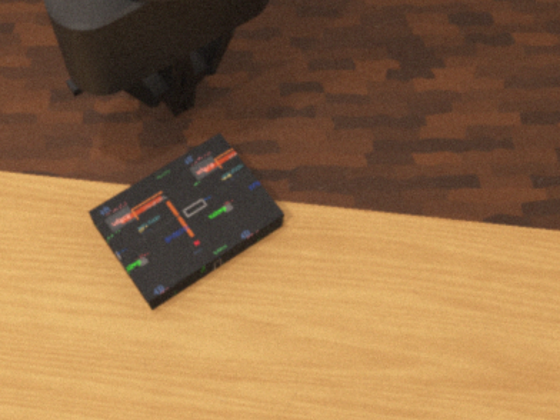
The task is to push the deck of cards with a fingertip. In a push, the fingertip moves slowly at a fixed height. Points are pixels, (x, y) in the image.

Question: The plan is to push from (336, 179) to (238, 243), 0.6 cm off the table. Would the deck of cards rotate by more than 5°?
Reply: Yes
